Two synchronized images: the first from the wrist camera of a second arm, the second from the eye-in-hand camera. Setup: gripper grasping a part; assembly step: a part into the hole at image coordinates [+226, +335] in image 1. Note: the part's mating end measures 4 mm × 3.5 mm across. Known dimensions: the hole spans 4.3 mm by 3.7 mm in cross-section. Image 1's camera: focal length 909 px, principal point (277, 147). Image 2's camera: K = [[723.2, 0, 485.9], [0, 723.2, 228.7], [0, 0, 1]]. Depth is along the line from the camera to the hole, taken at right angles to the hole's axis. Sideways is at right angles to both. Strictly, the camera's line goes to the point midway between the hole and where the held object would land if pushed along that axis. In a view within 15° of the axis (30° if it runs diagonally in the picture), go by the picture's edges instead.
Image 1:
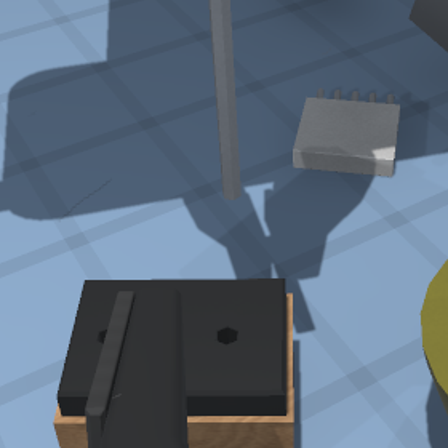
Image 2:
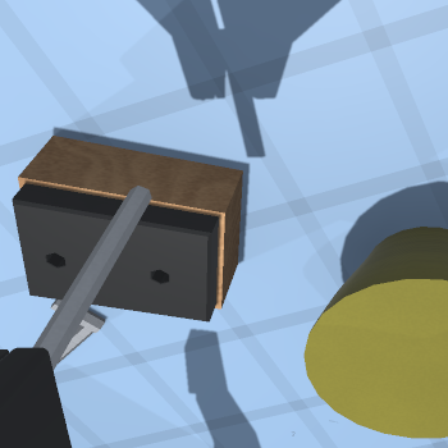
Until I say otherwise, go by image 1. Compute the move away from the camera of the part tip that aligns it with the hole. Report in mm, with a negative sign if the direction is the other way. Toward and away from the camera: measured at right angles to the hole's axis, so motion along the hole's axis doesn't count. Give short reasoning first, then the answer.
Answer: Image 1: leading end at (231, 195), hole at (226, 335)
Image 2: leading end at (141, 193), hole at (160, 277)
Let g be the gap along the axis, d the offset away from image 1's camera, and s the offset to the right in image 1
s ≈ 2.9 mm
In image 1 it looks 27.8 mm out along the axis: 0.65 g + 0.76 d - 0.01 s = 27.8
In image 2 it looks -13.3 mm out along the axis: 0.73 g - 0.63 d - 0.28 s = -13.3
Solving: g = 8.3 mm, d = 29.5 mm
Final answer: -29.5
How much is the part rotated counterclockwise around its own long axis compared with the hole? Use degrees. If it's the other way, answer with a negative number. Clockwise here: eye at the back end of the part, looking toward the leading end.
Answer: 14
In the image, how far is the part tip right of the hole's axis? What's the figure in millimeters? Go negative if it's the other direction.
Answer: 2.9
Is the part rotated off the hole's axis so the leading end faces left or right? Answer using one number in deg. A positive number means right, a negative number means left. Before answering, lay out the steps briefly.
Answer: Leading end at (231, 195)
30 mm back along its center line: (223, 71)
If it were straight, that would be at (223, 71)
The difference has a component of 0.0 px left
At about 5.45 px/mm, that's 0.0 / 5.45 = 0.0 mm
Its back end leans asin(0.0 / 30) = 0° that way
Final answer: 0
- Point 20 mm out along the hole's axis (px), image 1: (220, 257)
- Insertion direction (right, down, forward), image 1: [0.02, 0.79, 0.61]
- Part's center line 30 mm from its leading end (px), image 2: (76, 303)
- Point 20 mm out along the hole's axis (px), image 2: (127, 343)
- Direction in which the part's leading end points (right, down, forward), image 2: [-0.03, -0.62, 0.78]
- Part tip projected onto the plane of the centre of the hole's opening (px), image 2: (156, 168)
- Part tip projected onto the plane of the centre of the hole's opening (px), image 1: (233, 225)
